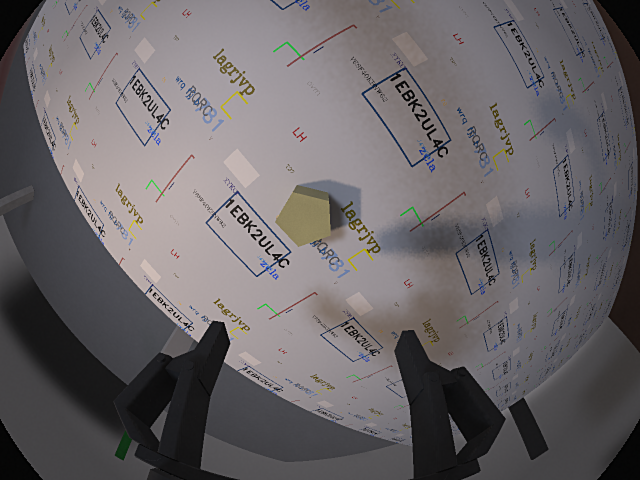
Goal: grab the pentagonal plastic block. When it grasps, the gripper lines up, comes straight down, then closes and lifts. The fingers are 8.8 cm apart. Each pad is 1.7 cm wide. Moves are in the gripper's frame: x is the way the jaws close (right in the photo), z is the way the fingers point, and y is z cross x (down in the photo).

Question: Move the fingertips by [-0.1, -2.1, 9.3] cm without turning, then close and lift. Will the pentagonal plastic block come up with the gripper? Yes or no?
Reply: Yes

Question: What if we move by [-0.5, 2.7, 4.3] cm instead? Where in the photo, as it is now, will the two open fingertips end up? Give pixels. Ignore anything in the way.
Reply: [246, 315] and [367, 321]

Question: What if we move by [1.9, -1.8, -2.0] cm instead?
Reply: [247, 347] and [457, 345]

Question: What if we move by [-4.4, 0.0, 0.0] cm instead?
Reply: [160, 319] and [311, 342]

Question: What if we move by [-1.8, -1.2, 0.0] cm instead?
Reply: [192, 312] and [369, 326]

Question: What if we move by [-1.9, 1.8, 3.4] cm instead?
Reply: [222, 312] and [351, 322]

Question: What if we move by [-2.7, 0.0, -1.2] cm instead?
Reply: [175, 340] and [348, 361]

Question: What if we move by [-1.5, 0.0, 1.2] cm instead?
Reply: [210, 315] and [367, 326]
